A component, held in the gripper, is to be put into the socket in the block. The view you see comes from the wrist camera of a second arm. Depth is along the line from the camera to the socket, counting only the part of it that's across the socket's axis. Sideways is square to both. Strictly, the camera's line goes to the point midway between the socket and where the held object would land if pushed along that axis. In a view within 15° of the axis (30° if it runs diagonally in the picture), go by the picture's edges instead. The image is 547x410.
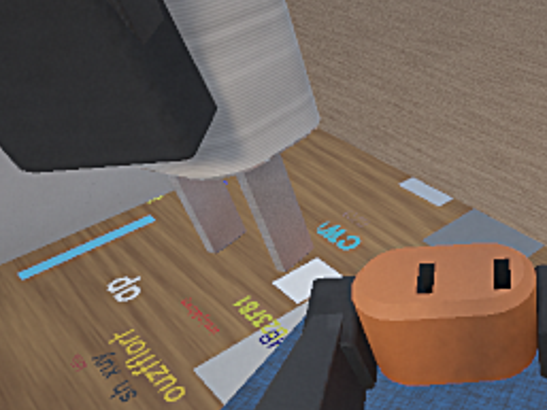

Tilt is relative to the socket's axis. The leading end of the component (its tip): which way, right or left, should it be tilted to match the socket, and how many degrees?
Right, 2°
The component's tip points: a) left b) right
a
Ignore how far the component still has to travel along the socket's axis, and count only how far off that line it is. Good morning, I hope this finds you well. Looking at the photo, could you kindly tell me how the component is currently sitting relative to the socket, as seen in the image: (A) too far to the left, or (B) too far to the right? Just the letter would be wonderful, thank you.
A
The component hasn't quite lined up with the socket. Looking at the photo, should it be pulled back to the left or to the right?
It should be pulled back to the right.
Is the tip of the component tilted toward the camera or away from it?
toward
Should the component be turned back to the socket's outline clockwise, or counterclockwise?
counterclockwise
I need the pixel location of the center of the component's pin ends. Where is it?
(262,251)
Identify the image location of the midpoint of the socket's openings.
(464,275)
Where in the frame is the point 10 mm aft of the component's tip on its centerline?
(234,189)
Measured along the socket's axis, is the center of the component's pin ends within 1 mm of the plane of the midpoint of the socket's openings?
No
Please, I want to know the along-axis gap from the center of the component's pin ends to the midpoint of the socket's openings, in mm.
10.3 mm
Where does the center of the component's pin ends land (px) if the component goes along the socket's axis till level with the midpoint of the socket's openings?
(287,302)
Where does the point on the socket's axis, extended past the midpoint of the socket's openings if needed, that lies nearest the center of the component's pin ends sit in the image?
(455,225)
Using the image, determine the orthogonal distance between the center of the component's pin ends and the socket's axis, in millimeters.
28.6 mm
